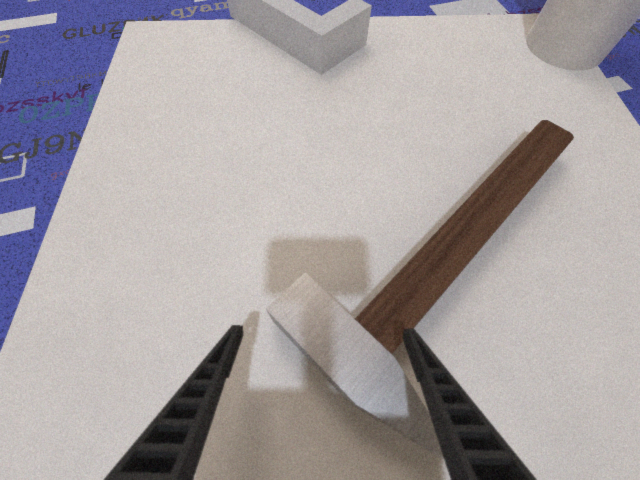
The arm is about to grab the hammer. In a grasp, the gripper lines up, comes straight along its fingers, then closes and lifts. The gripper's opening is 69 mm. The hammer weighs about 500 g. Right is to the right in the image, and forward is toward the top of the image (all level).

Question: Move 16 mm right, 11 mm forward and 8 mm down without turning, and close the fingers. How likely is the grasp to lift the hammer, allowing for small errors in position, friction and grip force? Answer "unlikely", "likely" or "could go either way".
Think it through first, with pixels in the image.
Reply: Open fingertips: [284, 309] and [430, 312]
Their height above the table: 30 mm
Way in: clear.
Between the pads: nothing. They close 2 mm to the side of it.
Answer: unlikely
